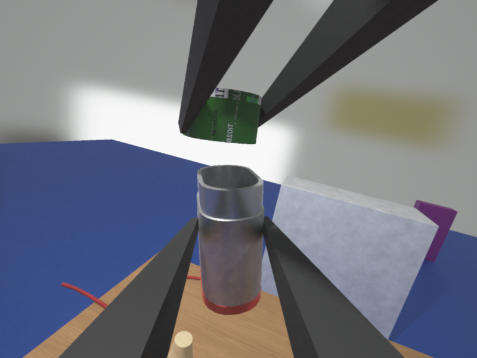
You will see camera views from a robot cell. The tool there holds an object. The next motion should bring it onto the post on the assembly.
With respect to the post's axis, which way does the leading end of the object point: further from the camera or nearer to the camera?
Nearer
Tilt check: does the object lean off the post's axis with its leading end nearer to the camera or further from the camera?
Nearer
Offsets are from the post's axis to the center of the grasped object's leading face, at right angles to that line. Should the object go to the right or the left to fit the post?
It should go to the right.
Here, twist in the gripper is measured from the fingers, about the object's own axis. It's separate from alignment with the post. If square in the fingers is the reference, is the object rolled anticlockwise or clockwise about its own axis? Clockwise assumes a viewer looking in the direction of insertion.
Clockwise
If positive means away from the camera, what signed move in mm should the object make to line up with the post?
-21 mm
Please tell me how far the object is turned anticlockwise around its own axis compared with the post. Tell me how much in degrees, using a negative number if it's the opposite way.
+12
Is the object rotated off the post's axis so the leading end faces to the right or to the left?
Left
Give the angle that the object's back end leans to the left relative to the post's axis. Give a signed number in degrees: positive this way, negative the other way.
-6
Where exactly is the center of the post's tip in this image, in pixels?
x=227, y=175
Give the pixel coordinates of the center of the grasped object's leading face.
x=217, y=139
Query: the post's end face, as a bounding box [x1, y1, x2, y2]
[197, 164, 262, 190]
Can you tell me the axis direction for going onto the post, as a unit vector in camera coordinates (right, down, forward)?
[-0.01, 0.96, 0.29]
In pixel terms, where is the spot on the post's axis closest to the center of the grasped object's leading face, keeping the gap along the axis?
x=227, y=143
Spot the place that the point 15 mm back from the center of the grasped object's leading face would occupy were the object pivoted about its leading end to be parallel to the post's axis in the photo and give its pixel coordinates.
x=216, y=115
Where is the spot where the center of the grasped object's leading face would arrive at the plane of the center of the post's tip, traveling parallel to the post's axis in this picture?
x=217, y=166
